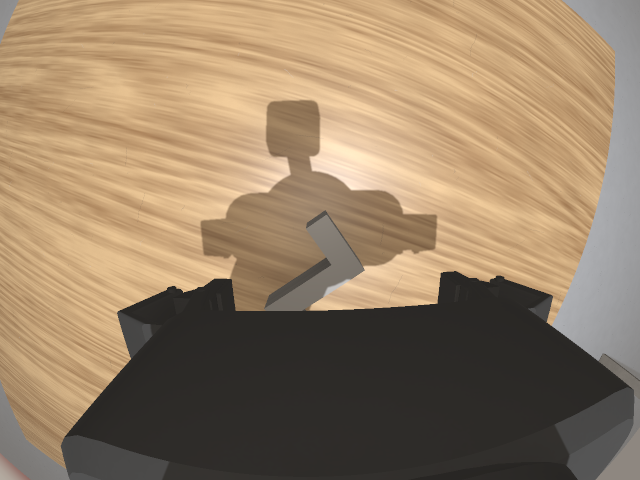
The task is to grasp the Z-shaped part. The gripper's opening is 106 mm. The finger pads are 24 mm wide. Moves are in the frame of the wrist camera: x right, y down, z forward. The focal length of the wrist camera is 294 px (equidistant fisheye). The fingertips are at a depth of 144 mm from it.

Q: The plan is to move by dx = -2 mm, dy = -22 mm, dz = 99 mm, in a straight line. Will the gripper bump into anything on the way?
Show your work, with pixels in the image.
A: Path of the gripper's tip: (338, 299) to (329, 249)
Height above the table: 112 mm to 10 mm
Nothing is in the way.
Answer: No
